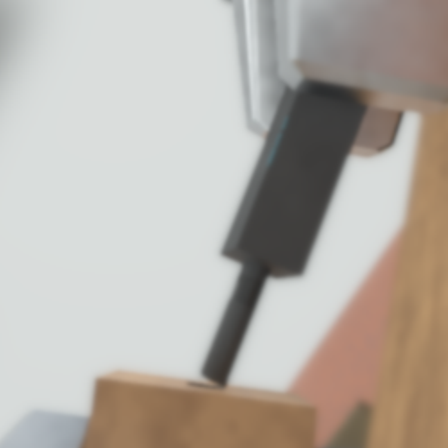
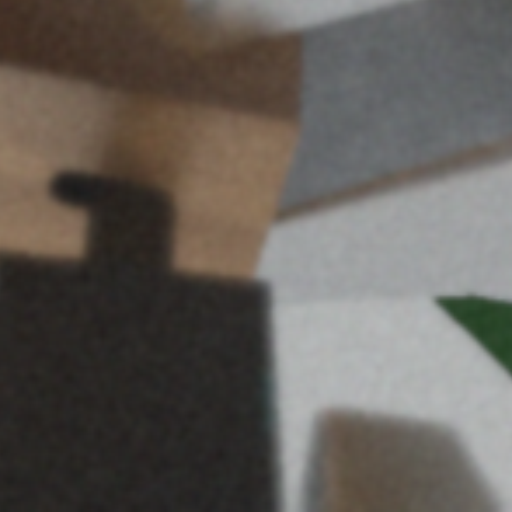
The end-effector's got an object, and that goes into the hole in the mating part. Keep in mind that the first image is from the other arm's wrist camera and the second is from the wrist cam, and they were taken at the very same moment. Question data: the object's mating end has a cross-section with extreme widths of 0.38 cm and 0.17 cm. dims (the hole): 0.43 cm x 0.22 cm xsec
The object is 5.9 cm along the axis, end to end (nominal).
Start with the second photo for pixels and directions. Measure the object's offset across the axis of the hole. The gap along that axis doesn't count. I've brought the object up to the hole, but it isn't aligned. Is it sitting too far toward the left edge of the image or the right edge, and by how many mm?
The right edge, 1 mm

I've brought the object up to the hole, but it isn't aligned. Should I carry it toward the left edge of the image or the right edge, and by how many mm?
The left edge, 1 mm

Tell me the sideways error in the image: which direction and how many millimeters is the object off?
Right, 1 mm

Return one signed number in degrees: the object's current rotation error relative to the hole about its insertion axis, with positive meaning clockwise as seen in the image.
-5

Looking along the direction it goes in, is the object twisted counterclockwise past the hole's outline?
Yes.

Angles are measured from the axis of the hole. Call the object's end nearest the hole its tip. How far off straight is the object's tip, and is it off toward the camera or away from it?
17°, away from the camera
